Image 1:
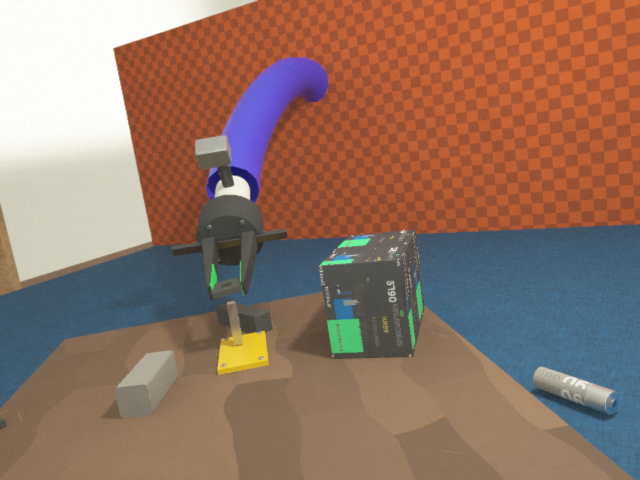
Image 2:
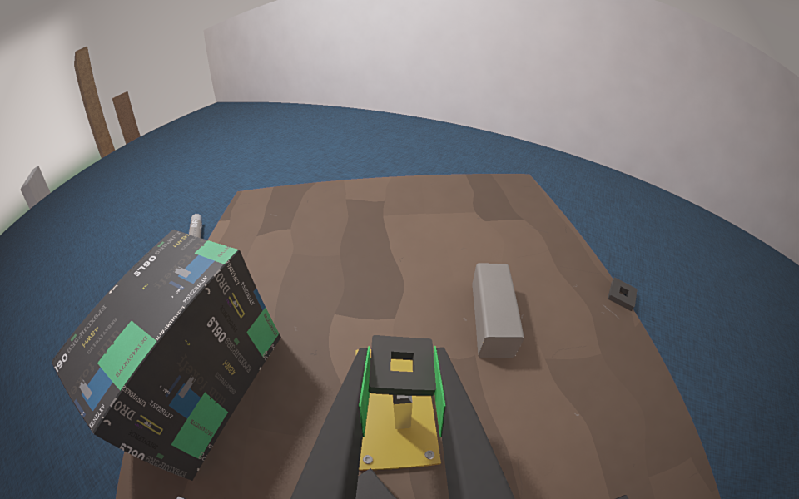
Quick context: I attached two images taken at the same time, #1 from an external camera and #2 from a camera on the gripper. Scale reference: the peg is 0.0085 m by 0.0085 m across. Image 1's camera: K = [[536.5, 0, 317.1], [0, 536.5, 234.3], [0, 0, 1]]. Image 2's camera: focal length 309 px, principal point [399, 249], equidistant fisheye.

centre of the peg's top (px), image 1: [230, 300]
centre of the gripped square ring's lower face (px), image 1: [228, 290]
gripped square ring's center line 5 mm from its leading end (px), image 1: [226, 285]
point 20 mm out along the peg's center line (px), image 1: [227, 280]
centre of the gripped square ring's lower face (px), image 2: [401, 369]
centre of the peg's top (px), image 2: [402, 393]
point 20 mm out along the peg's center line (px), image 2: [401, 373]
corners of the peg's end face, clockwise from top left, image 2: [396, 389], [406, 388], [407, 397], [397, 398]
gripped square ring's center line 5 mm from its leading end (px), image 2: [402, 362]
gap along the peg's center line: 12 mm
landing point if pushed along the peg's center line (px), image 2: [401, 380]
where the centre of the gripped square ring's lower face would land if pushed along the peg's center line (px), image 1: [230, 302]

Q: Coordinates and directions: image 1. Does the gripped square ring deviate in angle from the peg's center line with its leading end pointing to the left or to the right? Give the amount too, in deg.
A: 8° right

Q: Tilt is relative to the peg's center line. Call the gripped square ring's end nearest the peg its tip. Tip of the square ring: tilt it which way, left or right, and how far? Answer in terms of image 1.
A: 8° to the left

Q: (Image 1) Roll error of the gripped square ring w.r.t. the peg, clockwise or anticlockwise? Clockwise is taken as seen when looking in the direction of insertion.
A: clockwise

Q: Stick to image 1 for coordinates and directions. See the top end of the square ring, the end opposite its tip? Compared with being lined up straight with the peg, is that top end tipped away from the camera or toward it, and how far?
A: Toward the camera, 5 degrees.

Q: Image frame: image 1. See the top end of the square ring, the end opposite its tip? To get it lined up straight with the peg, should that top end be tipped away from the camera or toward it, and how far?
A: Away from the camera, 5 degrees.

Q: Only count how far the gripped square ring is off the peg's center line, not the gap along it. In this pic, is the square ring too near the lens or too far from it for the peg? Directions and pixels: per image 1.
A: Too near

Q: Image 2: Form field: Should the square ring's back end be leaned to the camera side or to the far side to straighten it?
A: The back end should be leaned 6° to the camera side.

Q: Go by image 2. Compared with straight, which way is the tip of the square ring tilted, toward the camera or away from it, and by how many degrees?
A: Toward the camera, 6°
